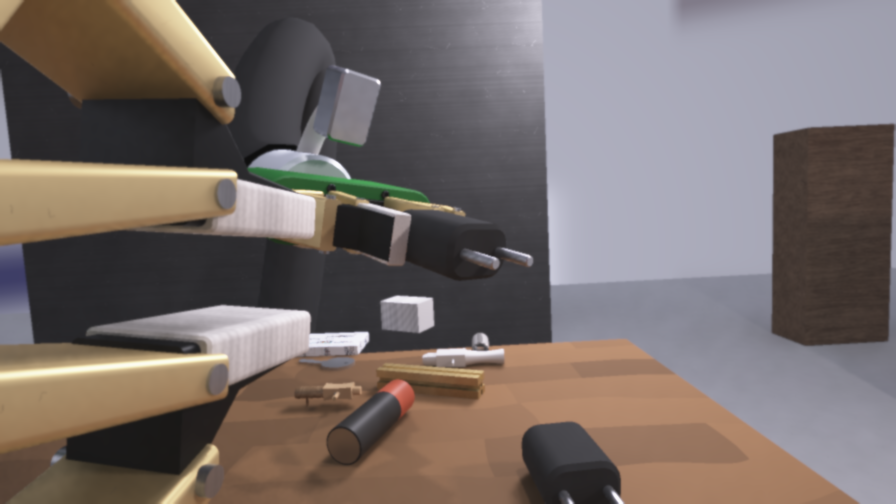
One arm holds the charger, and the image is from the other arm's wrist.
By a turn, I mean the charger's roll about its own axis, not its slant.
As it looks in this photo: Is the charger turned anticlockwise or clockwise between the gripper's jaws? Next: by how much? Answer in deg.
anticlockwise, 3 deg
